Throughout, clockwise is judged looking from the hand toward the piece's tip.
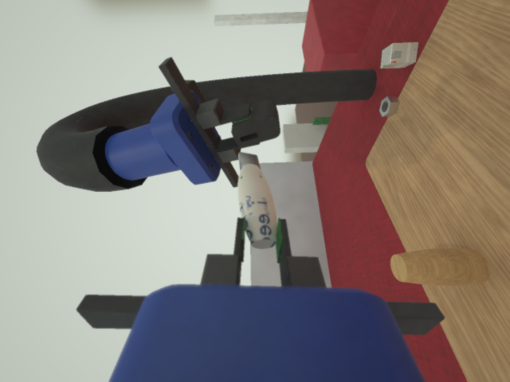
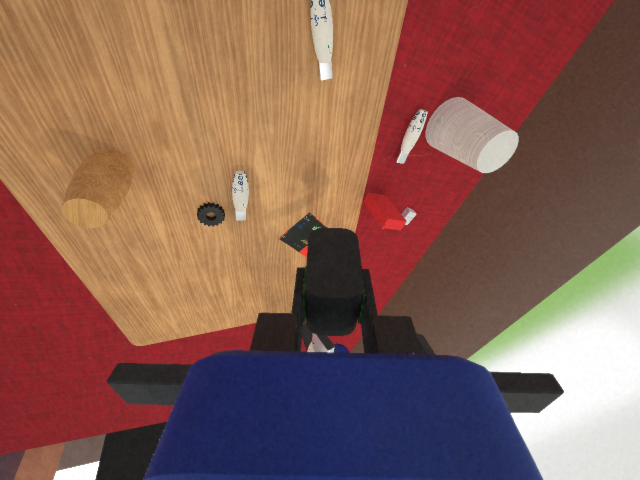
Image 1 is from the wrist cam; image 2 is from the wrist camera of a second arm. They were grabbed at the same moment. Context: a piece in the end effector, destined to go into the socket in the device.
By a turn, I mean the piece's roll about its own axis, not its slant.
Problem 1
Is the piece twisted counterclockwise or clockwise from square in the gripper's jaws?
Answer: clockwise
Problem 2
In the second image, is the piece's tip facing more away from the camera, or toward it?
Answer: toward
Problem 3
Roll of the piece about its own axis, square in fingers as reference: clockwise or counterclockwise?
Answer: clockwise
